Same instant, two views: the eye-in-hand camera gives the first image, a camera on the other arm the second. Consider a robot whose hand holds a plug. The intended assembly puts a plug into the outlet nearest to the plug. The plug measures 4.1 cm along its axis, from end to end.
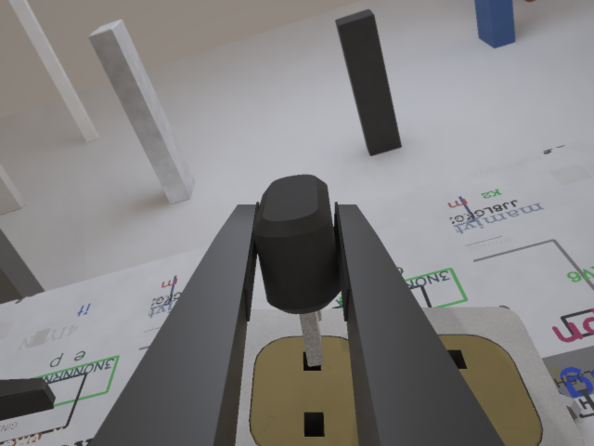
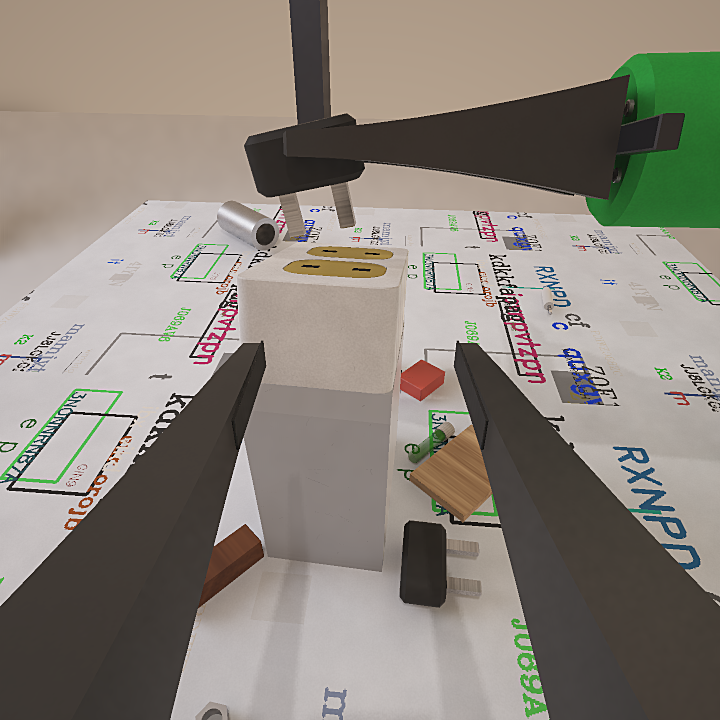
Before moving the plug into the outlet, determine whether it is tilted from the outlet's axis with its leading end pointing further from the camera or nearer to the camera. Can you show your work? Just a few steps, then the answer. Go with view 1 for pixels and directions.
Leading end at [315, 336]
30 mm back along its center line: [298, 235]
If it were straight, that would be at [316, 247]
The difference has a component of 15.2 px further from the camera
At about 2.26 px/mm, that's 15.2 / 2.26 = 6.7 mm
Its tail end leans asin(6.7 / 30) = 13° that way, so its leading end points nearer to the camera
=> nearer
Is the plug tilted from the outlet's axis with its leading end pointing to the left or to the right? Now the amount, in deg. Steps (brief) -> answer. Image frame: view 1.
Leading end at [315, 336]
30 mm back along its center line: [298, 235]
If it were straight, that would be at [316, 247]
The difference has a component of 17.7 px to the left
At about 3.98 px/mm, that's 17.7 / 3.98 = 4.4 mm
Its tail end leans asin(4.4 / 30) = 8° that way, so its leading end points to the right
=> 8° right
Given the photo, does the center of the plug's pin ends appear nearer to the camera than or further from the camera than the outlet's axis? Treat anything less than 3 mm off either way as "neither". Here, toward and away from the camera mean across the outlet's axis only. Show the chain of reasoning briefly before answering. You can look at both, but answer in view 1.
View 1: leading end at [315, 336], outlet at [313, 390]
View 2: leading end at [323, 231], outlet at [336, 268]
Let g be the gap along the axis, d the offset away from view 1's camera, and s the offset to the right in view 1
s ≈ 0.7 mm
In view 1 it looks 14.1 mm out along the axis: 0.64 g + 0.77 d = 14.1
In view 2 it looks 14.9 mm out along the axis: 0.98 g + 0.04 d + 0.19 s = 14.9
Solving: g = 14.8 mm, d = 6.0 mm
=> further
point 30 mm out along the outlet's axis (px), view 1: [313, 309]
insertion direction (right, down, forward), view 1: [0.02, 0.84, 0.54]
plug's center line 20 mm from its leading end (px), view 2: [311, 182]
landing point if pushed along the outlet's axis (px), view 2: [322, 266]
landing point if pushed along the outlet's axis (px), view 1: [315, 374]
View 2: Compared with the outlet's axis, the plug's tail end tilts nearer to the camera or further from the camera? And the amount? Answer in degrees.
6° nearer
